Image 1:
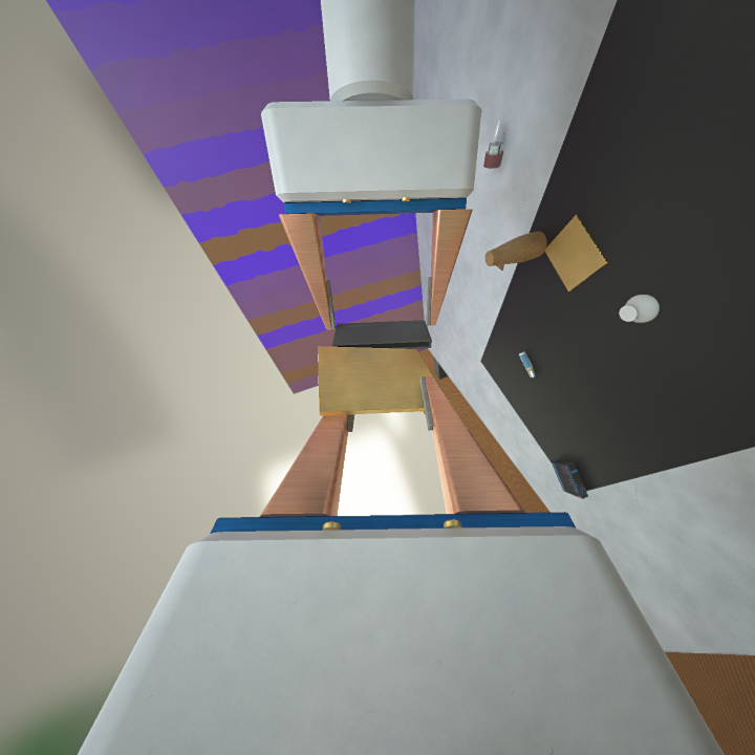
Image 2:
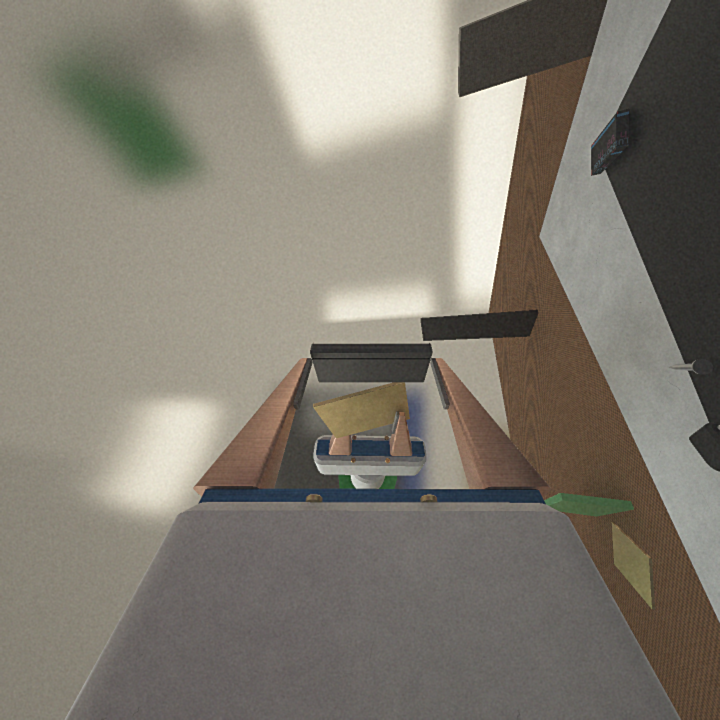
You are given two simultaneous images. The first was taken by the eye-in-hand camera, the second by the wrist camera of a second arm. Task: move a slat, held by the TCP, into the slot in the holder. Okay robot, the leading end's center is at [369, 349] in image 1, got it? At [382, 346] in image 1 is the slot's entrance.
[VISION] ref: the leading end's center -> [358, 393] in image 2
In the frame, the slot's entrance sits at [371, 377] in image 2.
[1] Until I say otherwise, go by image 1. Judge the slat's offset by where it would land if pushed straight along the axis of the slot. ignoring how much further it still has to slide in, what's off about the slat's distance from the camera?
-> it's too close

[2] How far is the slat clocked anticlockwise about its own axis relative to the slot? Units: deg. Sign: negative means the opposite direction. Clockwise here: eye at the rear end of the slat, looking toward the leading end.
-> -11.2

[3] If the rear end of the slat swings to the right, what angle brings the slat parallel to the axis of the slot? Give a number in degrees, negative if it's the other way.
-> -10.1

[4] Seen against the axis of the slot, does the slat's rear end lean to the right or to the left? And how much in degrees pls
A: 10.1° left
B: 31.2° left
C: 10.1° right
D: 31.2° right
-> C

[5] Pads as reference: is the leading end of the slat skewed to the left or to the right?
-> Left

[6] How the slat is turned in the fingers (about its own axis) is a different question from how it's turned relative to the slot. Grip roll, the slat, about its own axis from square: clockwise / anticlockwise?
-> Clockwise

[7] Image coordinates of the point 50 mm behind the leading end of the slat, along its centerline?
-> [386, 403]

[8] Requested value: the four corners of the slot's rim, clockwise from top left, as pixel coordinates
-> [334, 345], [429, 341], [429, 346], [335, 350]

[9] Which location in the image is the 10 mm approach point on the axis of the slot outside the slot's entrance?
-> [382, 354]

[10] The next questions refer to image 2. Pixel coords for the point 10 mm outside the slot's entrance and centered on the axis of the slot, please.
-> [371, 386]

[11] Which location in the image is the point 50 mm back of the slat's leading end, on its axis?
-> [371, 424]

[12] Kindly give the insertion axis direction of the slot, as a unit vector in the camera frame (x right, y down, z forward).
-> [-0.01, -0.65, -0.76]

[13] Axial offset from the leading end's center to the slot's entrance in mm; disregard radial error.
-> 11.2 mm

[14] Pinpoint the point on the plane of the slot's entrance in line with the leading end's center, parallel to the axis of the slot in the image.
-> [357, 384]

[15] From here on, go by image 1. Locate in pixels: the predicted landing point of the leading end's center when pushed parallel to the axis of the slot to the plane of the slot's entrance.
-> [369, 340]
